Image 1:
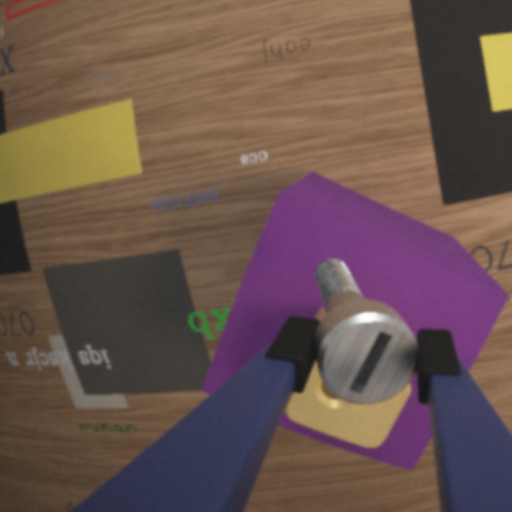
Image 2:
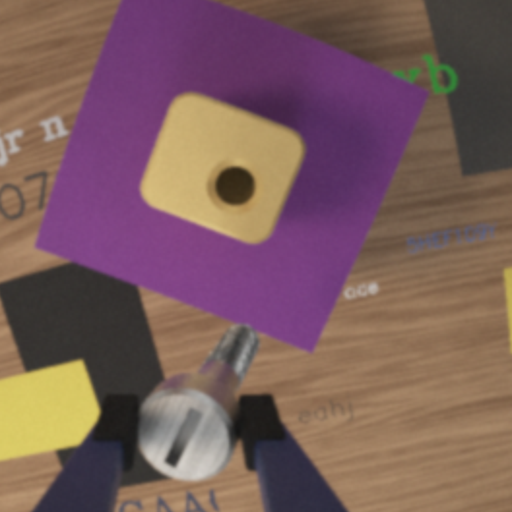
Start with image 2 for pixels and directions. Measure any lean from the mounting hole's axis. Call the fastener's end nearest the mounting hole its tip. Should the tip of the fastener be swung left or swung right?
It should be swung left.

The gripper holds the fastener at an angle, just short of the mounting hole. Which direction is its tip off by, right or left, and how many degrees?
Right, 10 degrees

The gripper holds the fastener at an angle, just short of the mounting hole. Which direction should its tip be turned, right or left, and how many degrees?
Left, 10 degrees

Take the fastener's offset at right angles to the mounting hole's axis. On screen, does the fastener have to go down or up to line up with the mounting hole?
Up

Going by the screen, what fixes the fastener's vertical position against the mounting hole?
Bring it higher

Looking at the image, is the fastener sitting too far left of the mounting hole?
No

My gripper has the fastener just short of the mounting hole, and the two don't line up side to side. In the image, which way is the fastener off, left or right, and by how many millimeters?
Right, 2 mm

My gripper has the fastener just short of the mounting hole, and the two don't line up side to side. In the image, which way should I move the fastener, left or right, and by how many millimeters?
Left, 2 mm
